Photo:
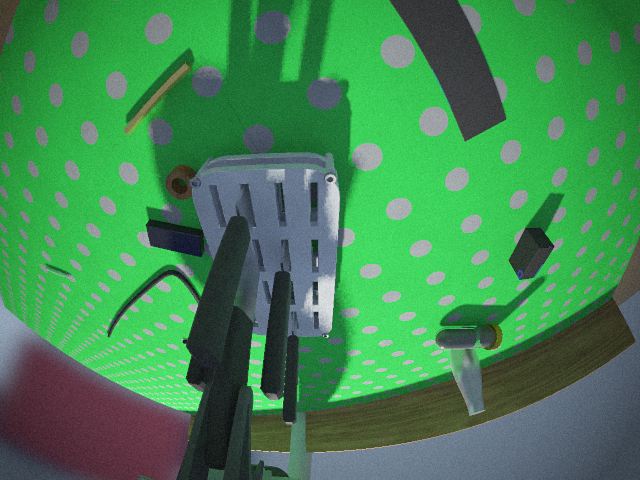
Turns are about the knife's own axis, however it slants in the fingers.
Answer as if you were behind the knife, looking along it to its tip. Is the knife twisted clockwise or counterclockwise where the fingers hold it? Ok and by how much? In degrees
14° counterclockwise
